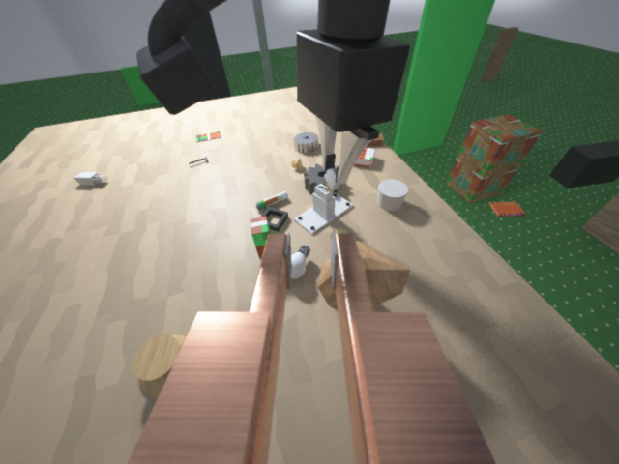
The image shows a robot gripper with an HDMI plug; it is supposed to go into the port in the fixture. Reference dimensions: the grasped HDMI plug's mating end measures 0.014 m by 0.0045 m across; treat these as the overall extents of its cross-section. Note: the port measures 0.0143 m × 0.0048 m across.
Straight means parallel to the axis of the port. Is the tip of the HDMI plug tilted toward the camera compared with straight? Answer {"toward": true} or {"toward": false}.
{"toward": false}

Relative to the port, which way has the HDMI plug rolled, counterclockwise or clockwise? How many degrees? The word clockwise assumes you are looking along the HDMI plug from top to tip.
Unclear from this view: probably between 36 degrees clockwise and 5 degrees clockwise. A closer look or another angle would help.
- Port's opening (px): (323, 188)
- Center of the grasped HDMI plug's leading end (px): (328, 186)
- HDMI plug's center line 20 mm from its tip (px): (334, 177)
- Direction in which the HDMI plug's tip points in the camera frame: [-0.25, 0.34, 0.91]
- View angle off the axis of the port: 52 degrees
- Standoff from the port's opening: 6.6 mm
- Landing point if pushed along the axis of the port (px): (328, 191)
